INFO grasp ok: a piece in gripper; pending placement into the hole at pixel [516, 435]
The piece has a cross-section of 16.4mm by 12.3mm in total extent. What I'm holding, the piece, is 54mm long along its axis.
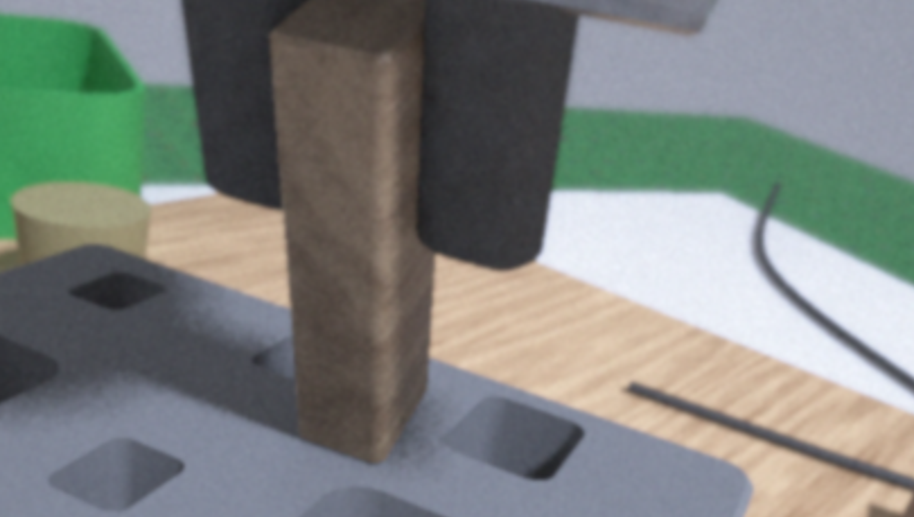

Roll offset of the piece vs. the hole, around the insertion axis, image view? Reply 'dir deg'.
ccw 4
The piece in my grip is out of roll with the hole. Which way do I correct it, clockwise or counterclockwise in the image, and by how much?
Clockwise, by 4°.
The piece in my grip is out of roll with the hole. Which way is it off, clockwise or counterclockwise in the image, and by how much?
Counterclockwise, by 4°.
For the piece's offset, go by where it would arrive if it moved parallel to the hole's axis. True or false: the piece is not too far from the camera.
True
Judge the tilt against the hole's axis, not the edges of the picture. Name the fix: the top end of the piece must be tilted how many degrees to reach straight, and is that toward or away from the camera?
18 degrees away from the camera
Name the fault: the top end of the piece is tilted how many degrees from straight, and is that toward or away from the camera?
18 degrees toward the camera
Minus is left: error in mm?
-20.6 mm
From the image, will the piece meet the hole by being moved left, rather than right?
No
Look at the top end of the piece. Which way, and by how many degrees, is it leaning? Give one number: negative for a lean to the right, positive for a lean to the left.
+5°
